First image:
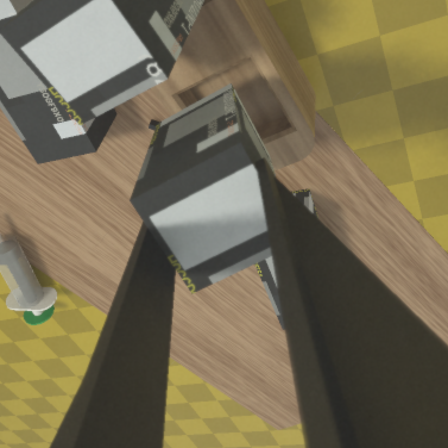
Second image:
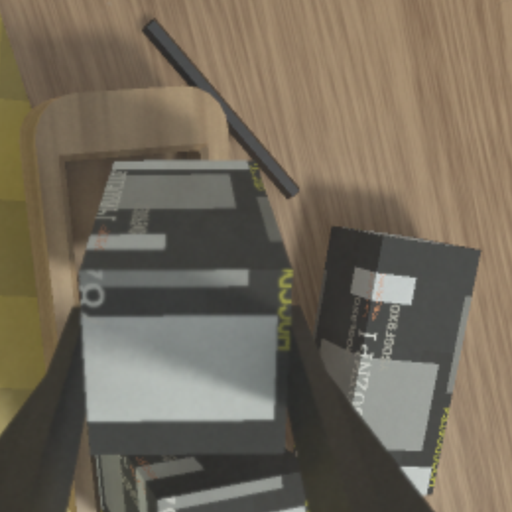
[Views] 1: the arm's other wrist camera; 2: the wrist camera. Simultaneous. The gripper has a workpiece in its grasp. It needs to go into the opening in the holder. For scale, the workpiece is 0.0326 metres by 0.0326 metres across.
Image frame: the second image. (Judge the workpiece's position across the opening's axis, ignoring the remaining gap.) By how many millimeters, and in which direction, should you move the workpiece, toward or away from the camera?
6.6 mm toward the camera
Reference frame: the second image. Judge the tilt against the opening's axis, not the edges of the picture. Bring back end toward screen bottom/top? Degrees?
Toward screen top, 16°
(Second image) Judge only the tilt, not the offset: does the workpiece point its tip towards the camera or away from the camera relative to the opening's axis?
Away
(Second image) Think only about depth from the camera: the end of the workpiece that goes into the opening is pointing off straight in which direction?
Away from the camera
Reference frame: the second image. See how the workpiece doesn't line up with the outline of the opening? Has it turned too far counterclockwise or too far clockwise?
clockwise
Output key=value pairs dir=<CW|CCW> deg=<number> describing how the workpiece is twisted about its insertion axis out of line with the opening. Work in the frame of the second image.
dir=CW deg=2
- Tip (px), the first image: (214, 139)
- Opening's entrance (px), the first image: (234, 113)
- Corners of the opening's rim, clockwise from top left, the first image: (176, 96), (249, 59), (292, 129), (221, 158)
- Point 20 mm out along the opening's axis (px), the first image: (227, 140)
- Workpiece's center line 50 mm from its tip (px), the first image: (214, 187)
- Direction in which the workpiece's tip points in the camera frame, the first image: [-0.02, -0.40, 0.92]
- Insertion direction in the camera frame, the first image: [0.14, -0.65, 0.75]
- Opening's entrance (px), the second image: (141, 225)
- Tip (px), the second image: (185, 228)
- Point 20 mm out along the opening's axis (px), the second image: (162, 233)
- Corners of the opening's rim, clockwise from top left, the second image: (65, 161), (202, 150), (211, 285), (80, 302)
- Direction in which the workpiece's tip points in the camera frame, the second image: [-0.02, -0.40, 0.92]
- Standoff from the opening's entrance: 14.7 mm
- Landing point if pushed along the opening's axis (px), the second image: (169, 223)
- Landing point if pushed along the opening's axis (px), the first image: (219, 119)
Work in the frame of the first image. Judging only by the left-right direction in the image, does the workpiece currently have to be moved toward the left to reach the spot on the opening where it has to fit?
No
